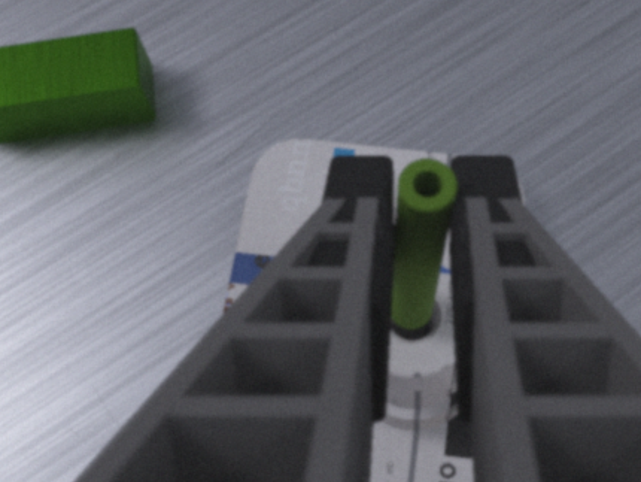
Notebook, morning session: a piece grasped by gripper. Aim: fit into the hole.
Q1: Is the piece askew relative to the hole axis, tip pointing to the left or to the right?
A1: Left
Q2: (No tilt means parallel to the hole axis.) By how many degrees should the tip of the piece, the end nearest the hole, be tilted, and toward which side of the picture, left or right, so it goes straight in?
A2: 3° to the right
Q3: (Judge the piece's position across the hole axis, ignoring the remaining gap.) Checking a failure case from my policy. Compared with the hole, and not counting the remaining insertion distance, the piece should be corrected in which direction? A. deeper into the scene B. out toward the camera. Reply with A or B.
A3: B
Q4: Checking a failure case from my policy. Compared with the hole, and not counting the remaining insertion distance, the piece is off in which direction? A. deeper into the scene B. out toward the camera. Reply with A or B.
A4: A
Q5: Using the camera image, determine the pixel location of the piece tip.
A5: (411, 308)
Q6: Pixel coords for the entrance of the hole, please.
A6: (412, 316)
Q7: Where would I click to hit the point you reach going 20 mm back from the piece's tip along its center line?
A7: (416, 266)
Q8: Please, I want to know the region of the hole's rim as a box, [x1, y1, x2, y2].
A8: [388, 292, 437, 339]
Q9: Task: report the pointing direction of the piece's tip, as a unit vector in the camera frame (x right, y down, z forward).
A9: [-0.05, 0.39, 0.92]
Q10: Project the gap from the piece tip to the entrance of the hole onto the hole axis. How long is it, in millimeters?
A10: 1.7 mm
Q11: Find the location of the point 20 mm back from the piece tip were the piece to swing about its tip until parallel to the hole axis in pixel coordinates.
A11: (409, 266)
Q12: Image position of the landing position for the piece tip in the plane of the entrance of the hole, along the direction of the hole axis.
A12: (411, 311)
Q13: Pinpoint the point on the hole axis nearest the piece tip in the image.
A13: (412, 312)
